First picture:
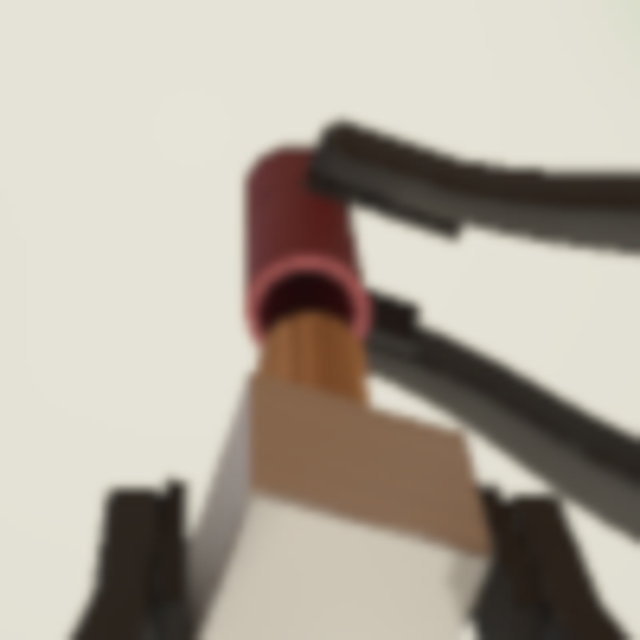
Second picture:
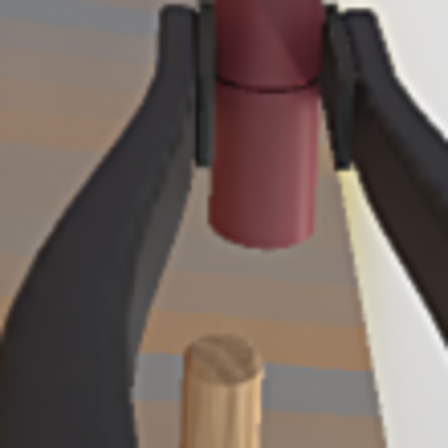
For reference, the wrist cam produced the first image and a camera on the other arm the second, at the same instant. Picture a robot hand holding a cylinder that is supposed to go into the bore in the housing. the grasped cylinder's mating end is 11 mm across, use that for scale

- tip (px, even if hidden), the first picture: (310, 359)
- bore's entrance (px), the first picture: (306, 313)
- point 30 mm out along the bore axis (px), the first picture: (319, 449)
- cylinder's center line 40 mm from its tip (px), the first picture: (329, 583)
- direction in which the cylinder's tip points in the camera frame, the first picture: [0.02, -0.33, 0.94]
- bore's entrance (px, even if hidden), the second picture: (261, 221)
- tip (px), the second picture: (222, 352)
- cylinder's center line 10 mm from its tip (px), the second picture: (220, 417)
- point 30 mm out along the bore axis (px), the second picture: (255, 423)
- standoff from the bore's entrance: 20.7 mm
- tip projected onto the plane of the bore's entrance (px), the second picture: (226, 213)
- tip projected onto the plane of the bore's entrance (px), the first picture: (302, 272)
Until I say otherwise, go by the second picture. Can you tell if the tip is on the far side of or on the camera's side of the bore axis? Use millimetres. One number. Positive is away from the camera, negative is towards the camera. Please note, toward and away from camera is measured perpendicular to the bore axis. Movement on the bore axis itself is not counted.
+1.8
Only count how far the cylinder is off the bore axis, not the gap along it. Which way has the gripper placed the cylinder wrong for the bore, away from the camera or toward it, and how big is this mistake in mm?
Away from the camera, 1.8 mm.
